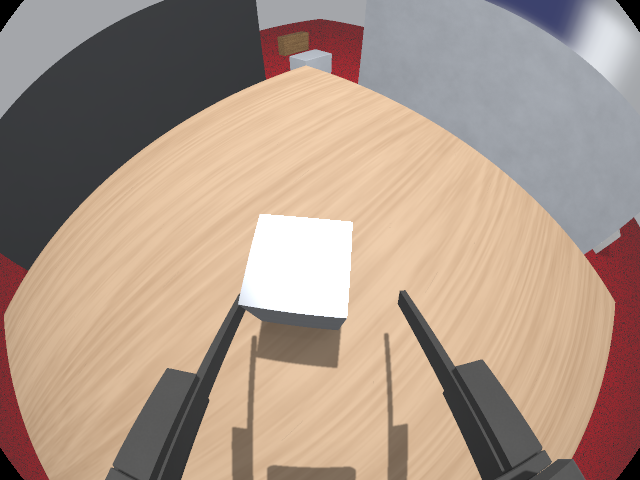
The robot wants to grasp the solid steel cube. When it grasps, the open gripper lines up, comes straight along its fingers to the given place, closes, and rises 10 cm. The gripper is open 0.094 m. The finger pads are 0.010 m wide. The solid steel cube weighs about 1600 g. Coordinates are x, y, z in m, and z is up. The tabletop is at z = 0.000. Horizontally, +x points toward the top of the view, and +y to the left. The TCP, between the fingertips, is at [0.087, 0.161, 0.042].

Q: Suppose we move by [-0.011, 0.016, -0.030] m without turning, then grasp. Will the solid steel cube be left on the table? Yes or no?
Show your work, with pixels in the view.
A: Open fingertips: [235, 321] and [365, 321]
Their height above the table: 0.013 m
Way in: clear.
The fingers overlap it by 0.010 m from their tips.
They meet a corner or a slope.
That's too steep for friction to hold.
Answer: Yes

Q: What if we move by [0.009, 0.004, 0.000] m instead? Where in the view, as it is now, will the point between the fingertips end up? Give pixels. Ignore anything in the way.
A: [315, 285]

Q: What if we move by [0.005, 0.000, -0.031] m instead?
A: [322, 302]

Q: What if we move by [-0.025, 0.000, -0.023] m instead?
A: [322, 343]

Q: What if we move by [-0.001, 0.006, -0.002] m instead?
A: [312, 302]
